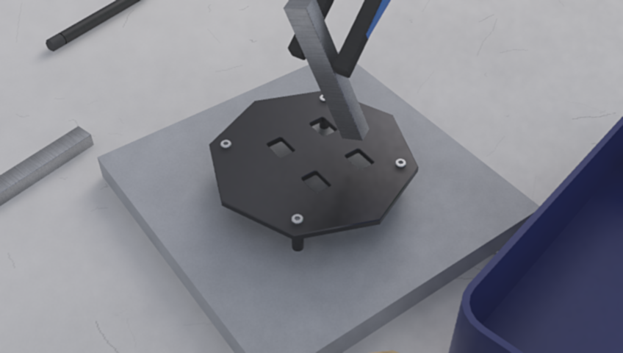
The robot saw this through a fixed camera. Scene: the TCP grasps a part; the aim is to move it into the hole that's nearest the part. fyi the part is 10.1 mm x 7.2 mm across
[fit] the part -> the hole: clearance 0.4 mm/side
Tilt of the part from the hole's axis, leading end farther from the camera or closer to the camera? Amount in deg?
Farther, 3°

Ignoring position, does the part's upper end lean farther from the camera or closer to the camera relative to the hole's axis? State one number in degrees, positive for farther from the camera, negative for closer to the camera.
-3

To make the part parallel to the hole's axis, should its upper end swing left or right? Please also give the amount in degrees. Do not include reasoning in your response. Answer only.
Right, 20°

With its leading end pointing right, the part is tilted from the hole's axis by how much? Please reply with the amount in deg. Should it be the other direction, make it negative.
20

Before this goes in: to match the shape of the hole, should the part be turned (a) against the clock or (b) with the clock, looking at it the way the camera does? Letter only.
b

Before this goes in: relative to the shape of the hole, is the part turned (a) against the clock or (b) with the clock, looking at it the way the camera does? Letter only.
a

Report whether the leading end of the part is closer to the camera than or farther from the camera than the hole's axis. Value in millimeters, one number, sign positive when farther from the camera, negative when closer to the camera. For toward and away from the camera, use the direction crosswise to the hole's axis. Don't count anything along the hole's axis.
0.8

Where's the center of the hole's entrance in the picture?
(359, 158)

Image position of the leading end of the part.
(355, 133)

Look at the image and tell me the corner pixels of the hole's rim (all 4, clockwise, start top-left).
(344, 155), (358, 147), (374, 162), (360, 169)

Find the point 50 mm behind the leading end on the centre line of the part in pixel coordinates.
(315, 40)

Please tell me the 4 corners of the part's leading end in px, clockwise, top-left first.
(348, 126), (369, 128), (362, 140), (341, 138)

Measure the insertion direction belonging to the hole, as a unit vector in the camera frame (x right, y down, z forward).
[0.00, 0.70, 0.71]

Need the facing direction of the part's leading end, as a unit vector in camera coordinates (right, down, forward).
[0.34, 0.65, 0.68]

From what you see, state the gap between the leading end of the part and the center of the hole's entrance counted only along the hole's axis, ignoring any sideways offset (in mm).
13.8 mm

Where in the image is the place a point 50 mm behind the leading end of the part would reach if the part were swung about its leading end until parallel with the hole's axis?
(361, 32)

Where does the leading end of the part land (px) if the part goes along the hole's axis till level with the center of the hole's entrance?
(354, 157)

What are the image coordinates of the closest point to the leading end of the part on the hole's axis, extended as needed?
(360, 134)

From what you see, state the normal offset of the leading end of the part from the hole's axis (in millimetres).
2.4 mm
